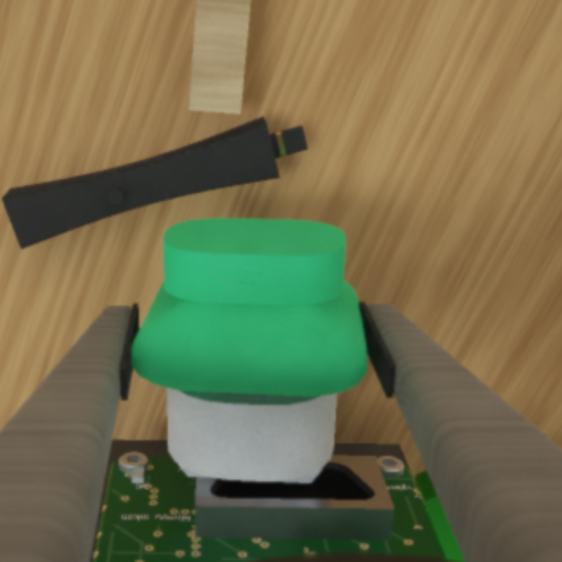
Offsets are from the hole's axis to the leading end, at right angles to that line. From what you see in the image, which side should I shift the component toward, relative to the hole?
The right

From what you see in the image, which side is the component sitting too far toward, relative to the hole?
The left

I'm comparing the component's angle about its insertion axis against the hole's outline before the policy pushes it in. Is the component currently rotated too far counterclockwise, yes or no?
No.

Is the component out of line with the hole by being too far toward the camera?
No

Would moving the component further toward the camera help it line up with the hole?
Yes

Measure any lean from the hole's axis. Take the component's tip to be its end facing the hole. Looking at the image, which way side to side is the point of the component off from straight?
Right
